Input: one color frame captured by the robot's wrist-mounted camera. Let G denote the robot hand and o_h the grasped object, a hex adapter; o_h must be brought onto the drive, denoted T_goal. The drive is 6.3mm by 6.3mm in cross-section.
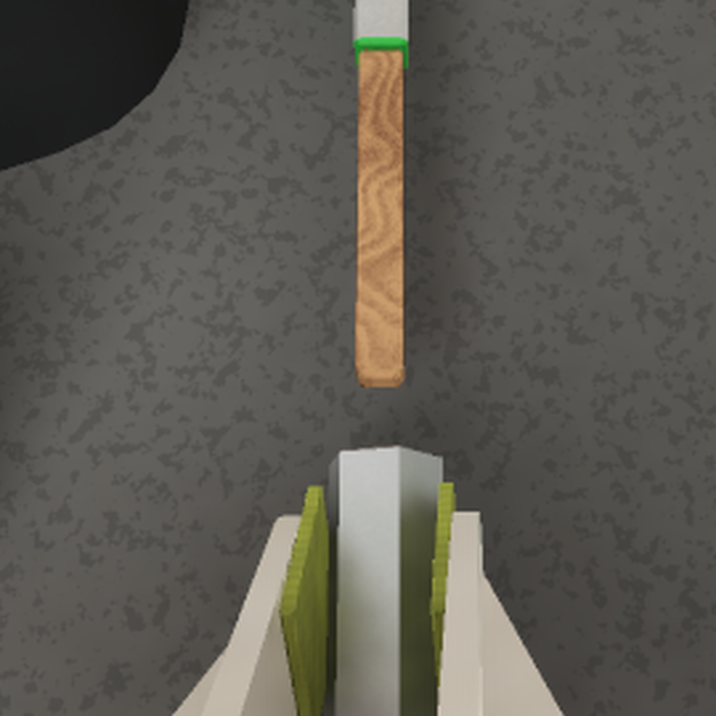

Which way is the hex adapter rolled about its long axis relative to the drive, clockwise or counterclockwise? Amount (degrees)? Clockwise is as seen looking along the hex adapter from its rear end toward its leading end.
Clockwise, 15 deg
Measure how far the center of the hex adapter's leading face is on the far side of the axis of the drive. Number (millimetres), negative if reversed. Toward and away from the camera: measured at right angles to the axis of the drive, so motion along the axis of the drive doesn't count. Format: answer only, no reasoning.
1
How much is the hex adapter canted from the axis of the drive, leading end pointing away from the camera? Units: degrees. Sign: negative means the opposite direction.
0
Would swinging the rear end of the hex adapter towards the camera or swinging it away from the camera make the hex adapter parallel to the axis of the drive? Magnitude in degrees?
0 deg
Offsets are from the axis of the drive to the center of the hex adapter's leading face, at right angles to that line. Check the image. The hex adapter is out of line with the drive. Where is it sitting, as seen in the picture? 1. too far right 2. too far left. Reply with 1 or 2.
1
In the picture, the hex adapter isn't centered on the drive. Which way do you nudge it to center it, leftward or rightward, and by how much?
Leftward, 1 mm
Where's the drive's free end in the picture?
[380, 382]
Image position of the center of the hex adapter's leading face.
[385, 460]
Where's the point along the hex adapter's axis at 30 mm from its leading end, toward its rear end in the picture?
[384, 698]
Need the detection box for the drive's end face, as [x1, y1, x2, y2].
[359, 375, 400, 388]
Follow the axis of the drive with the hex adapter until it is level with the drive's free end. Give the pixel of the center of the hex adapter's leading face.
[385, 385]
